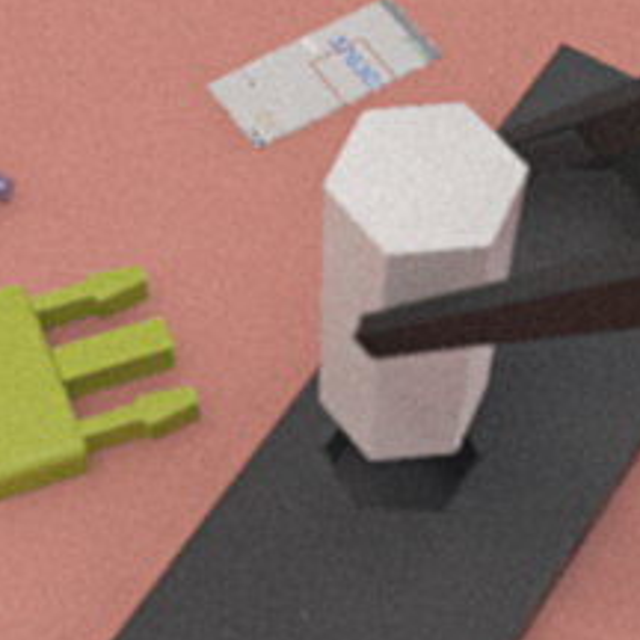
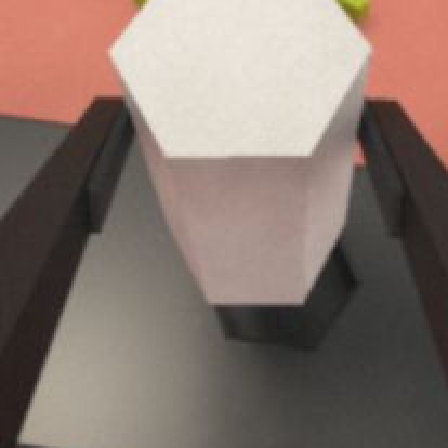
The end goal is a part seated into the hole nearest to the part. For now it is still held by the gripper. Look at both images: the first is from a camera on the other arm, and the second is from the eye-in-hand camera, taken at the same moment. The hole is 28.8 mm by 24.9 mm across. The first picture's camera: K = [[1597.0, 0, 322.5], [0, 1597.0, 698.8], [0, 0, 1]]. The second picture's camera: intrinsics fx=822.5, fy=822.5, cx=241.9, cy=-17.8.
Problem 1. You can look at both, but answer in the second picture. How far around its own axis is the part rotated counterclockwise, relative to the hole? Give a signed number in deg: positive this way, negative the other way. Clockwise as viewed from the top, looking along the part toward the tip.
9
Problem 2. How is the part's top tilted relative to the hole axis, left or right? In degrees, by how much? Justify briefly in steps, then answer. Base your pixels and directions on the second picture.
Tip at (255, 224)
50 mm back along its center line: (241, 68)
If it were straight, that would be at (252, 69)
The difference has a component of 11.4 px left
At about 9.01 px/mm, that's 11.4 / 9.01 = 1.3 mm
Its top leans asin(1.3 / 50) = 1° that way, so its tip points right
So: 1 degree left
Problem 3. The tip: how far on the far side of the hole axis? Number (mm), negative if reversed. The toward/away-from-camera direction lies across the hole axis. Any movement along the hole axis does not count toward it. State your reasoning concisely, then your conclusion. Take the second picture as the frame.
The second picture: tip at (255, 224), hole at (279, 267)
The first picture: tip at (403, 393), hole at (402, 447)
Let g be the gap along the axis, d the offset away from the second picture's camera, and s the offset to the right in the second picture
s ≈ -4.1 mm
In the second picture it looks 6.2 mm out along the axis: 0.29 g + 0.96 d + 0.04 s = 6.2
In the first picture it looks 9.0 mm out along the axis: 0.54 g + 0.25 d + 0.81 s = 9.0
Solving: g = 23.0 mm, d = -0.3 mm
So: -0.3
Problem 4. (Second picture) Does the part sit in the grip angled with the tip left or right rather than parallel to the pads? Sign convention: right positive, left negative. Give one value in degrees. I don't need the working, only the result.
3
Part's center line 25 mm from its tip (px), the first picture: (412, 303)
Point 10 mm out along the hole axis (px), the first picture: (406, 417)
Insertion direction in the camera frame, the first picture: [-0.02, 0.39, 0.92]
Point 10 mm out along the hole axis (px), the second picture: (280, 250)
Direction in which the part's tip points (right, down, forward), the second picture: [0.05, 0.59, 0.81]
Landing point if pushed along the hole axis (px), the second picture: (256, 268)
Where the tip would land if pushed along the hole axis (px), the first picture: (394, 465)
